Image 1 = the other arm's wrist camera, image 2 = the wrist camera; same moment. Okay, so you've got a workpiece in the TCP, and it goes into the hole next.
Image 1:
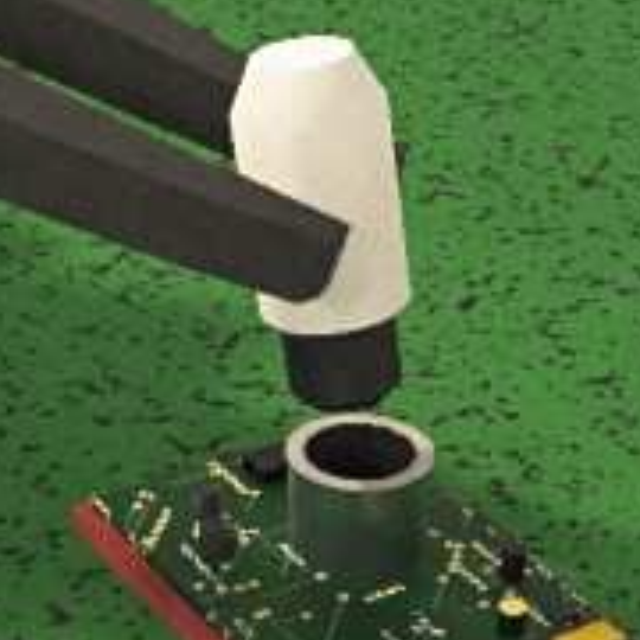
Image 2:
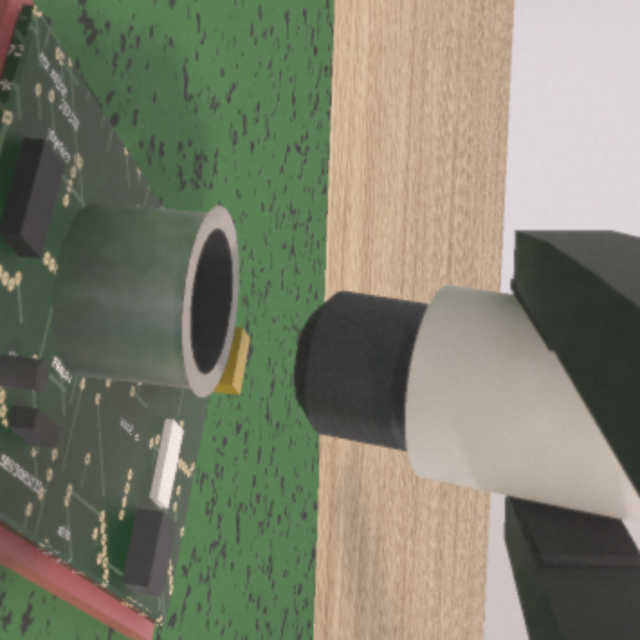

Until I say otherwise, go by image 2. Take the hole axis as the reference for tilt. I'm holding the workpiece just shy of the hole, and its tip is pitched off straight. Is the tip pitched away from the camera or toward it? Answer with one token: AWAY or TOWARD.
AWAY
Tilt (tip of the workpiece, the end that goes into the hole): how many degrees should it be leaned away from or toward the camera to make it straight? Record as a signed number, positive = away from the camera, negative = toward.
-9°
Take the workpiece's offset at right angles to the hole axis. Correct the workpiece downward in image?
No
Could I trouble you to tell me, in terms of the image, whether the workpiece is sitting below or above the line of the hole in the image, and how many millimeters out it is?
Below, 5.2 mm
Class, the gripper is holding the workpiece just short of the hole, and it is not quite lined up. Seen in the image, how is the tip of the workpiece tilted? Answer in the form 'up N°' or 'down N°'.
up 4°
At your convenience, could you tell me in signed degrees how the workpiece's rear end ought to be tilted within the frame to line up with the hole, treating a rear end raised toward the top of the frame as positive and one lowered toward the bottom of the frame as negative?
+4°
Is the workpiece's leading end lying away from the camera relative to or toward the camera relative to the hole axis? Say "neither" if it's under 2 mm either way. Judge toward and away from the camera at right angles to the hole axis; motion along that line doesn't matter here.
neither
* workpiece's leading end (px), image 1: (347, 394)
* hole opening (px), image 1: (360, 451)
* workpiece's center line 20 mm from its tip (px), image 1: (329, 260)
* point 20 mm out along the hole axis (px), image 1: (365, 325)
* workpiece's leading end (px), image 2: (313, 358)
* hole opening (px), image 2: (212, 300)
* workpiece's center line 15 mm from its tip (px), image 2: (446, 382)
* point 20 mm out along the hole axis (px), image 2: (390, 318)
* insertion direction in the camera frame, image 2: [-0.96, -0.05, 0.28]
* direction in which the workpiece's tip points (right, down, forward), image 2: [-0.90, -0.08, 0.43]
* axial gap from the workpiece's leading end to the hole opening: 11.8 mm
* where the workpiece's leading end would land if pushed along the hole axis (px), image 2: (210, 347)
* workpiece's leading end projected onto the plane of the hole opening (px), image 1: (344, 468)
